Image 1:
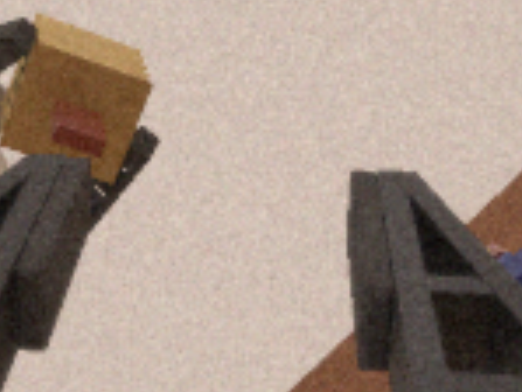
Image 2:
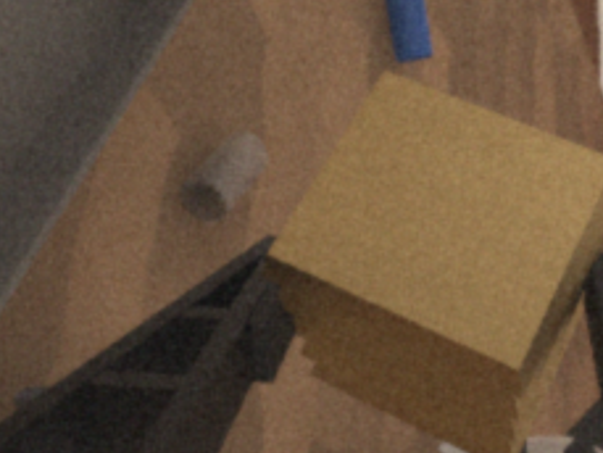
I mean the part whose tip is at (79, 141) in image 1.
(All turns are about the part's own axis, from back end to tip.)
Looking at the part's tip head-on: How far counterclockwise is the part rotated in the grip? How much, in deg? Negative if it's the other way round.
+22.6
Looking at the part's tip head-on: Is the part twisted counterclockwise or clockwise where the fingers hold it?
counterclockwise
